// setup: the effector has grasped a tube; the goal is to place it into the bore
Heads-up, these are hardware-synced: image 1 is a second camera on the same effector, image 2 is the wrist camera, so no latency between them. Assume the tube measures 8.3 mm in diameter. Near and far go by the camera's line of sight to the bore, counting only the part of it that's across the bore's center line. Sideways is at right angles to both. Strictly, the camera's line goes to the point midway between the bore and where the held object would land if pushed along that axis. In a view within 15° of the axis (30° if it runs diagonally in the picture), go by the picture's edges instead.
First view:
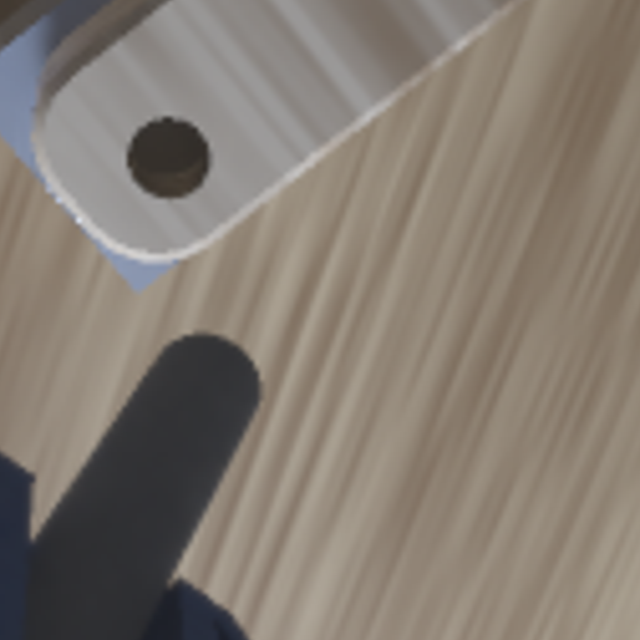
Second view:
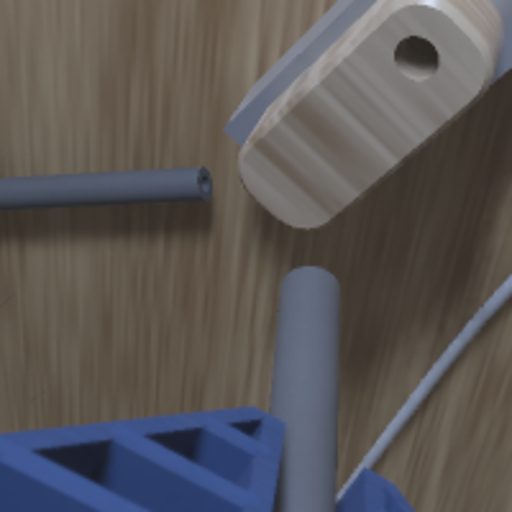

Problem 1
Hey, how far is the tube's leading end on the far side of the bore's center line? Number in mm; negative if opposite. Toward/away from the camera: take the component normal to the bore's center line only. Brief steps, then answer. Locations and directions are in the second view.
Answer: The second view: tip at (310, 291), bore at (416, 58)
The first view: tip at (205, 387), bore at (169, 158)
Let g be the gap along the axis, d the offset away from the second view's camera, and s the offset to the right in the second view
s ≈ -0.2 mm
In the second view it looks 34.6 mm out along the axis: 0.45 g + 0.89 d = 34.6
In the first view it looks 16.8 mm out along the axis: 0.23 g - 0.78 d - 0.58 s = 16.8
Solving: g = 75.3 mm, d = 0.8 mm
Answer: 0.8

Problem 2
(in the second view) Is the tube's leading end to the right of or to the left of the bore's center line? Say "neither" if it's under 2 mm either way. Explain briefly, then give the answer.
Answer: Tip at (310, 291), bore at (416, 58)
Gap along the axis ≈ 75.1 mm
Pushed straight in, it lands at (414, 61)
Its miss has a component of 1.0 px to the left
Scale that way ≈ 5.4 px/mm
Offset = 1.0 / 5.4 = 0.2 mm
Answer: neither

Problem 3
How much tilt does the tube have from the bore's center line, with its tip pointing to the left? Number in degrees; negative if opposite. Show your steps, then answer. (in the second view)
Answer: Tip at (310, 291)
30 mm back along its center line: (302, 434)
If it were straight, that would be at (244, 437)
The difference has a component of 51.0 px to the right
At about 8.54 px/mm, that's 51.0 / 8.54 = 6.0 mm
Its tail end leans asin(6.0 / 30) = 12° that way, so its tip points to the left
Answer: 12

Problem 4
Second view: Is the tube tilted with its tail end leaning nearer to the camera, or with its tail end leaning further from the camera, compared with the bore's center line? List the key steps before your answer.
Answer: Tip at (310, 291)
30 mm back along its center line: (302, 434)
If it were straight, that would be at (244, 437)
The difference has a component of 20.5 px nearer to the camera
At about 5.75 px/mm, that's 20.5 / 5.75 = 3.6 mm
Its tail end leans asin(3.6 / 30) = 7° that way, so its tip points further from the camera
Answer: nearer
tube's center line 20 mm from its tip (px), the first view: (147, 486)
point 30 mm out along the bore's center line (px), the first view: (178, 233)
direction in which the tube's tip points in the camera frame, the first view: [0.08, -0.35, 0.93]
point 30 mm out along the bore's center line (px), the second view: (382, 133)
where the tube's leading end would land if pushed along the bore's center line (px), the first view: (173, 154)

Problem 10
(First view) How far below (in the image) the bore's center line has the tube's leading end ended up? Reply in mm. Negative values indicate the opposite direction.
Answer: -0.5
